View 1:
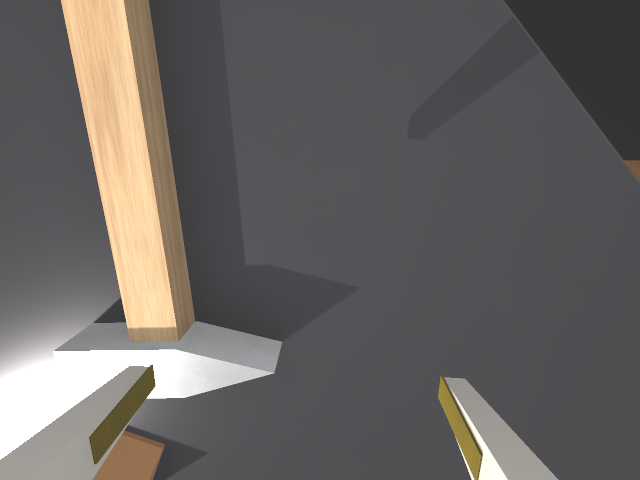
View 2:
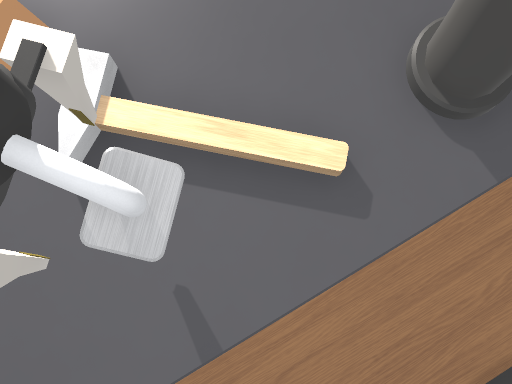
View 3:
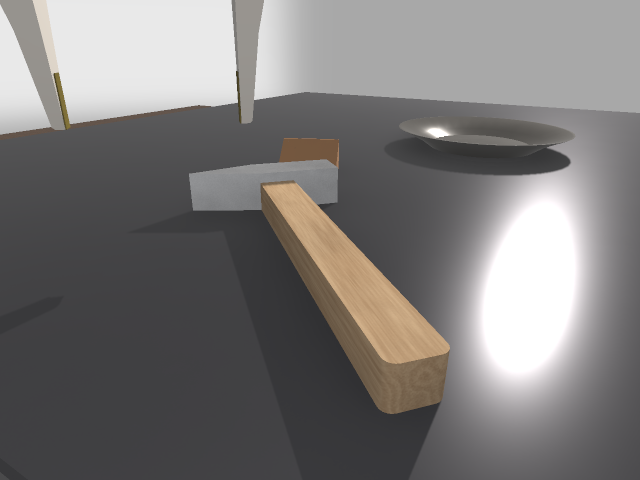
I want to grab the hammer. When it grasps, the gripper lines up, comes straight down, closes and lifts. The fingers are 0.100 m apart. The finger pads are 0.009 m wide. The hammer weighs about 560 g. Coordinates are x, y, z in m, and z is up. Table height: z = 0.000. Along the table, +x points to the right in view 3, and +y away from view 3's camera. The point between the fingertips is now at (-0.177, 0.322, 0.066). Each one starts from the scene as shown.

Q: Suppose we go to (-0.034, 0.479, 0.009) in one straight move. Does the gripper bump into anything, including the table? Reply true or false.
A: true

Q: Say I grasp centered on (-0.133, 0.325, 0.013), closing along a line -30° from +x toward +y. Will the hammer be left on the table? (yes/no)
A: yes

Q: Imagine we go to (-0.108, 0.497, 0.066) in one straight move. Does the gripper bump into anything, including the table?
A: No
